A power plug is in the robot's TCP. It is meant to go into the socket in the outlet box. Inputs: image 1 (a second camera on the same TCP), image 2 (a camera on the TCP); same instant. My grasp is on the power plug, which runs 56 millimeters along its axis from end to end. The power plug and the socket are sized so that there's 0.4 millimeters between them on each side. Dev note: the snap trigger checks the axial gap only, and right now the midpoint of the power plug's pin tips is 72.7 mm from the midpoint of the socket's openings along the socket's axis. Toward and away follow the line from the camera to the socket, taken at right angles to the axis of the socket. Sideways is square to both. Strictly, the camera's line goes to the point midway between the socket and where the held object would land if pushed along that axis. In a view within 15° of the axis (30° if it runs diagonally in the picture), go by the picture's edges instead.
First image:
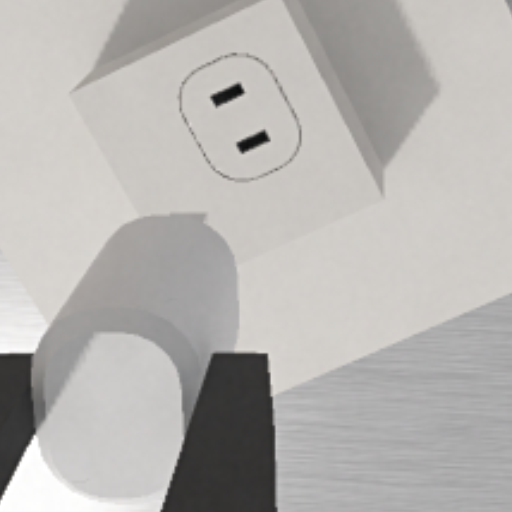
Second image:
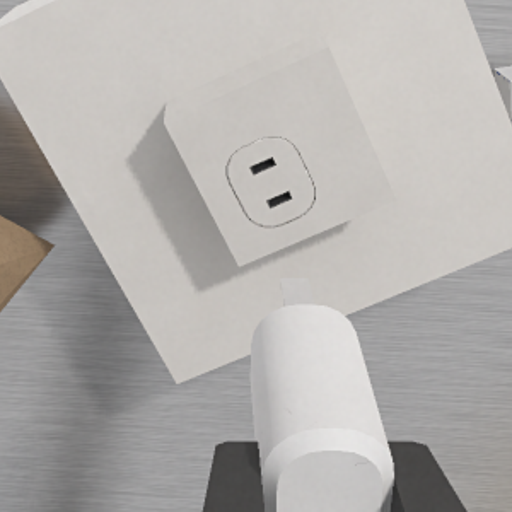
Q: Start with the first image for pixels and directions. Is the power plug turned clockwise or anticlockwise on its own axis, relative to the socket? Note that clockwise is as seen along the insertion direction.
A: Clockwise

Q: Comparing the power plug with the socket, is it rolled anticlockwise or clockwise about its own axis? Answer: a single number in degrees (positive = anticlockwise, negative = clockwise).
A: -26

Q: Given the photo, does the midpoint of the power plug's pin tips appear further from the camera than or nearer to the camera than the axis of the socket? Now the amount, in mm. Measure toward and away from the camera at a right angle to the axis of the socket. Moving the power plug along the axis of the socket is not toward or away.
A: Further, 1.1 mm

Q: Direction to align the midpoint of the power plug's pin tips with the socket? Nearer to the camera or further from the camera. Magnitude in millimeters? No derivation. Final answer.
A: Nearer, 1.1 mm

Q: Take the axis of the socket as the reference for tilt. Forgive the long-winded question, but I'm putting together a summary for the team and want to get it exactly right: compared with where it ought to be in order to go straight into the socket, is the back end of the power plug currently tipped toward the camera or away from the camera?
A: Toward

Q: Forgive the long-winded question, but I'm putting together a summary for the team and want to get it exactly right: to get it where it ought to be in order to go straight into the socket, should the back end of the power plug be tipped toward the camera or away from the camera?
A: Away
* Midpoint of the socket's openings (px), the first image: (240, 118)
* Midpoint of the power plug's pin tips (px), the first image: (191, 251)
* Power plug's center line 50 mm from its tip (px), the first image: (124, 394)
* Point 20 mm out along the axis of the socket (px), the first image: (228, 145)
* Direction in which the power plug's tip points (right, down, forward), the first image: [0.00, -0.25, 0.97]
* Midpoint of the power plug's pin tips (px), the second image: (293, 304)
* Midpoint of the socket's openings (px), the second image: (271, 183)
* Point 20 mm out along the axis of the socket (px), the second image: (276, 210)
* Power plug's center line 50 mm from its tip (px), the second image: (323, 478)
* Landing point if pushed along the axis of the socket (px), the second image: (268, 178)
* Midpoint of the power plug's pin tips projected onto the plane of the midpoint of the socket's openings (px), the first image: (244, 124)
